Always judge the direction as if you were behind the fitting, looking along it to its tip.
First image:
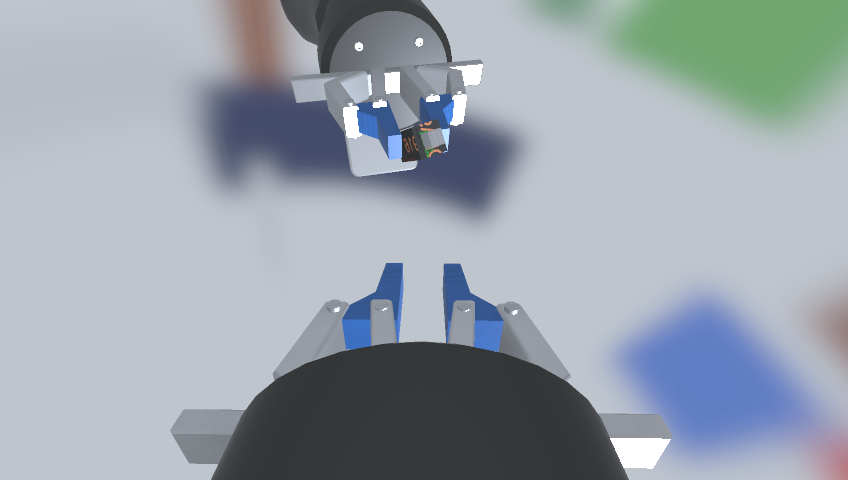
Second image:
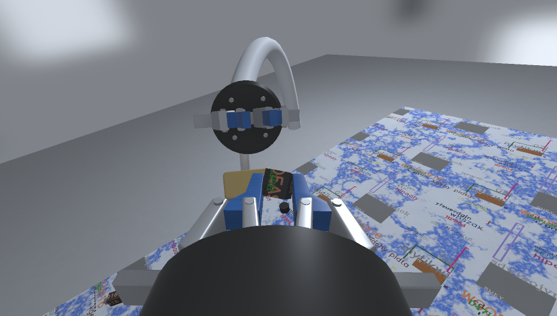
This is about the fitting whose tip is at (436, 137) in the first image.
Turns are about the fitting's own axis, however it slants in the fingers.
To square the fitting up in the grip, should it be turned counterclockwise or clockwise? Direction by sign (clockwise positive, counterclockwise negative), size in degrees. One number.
-11
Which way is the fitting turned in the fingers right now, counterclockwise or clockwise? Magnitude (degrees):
clockwise, 11 deg
